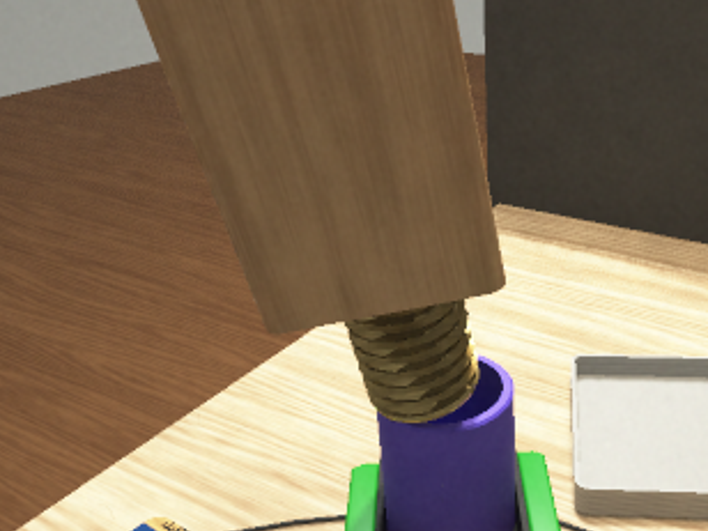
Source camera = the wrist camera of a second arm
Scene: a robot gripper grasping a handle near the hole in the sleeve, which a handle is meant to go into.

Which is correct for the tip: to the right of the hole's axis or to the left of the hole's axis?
Left
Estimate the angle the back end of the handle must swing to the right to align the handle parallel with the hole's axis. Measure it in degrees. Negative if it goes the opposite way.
9
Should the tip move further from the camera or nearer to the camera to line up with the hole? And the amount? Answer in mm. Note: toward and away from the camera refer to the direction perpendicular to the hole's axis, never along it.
Further, 1 mm
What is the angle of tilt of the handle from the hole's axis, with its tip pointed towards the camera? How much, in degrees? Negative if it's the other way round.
-7
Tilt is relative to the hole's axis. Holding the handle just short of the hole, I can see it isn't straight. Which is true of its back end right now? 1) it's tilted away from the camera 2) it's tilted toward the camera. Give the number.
2
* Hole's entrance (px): x=444, y=387
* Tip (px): x=425, y=383
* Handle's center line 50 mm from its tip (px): x=330, y=39
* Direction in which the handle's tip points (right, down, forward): [0.15, 0.84, 0.52]
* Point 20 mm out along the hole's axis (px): x=438, y=259
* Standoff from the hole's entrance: 2 mm
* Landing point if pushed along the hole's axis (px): x=425, y=393
